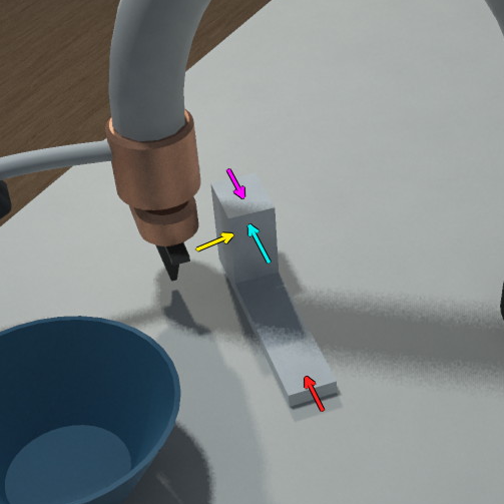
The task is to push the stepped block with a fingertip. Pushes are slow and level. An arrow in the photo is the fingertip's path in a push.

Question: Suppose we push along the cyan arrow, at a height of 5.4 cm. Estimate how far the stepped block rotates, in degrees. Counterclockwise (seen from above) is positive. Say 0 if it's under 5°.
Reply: 0
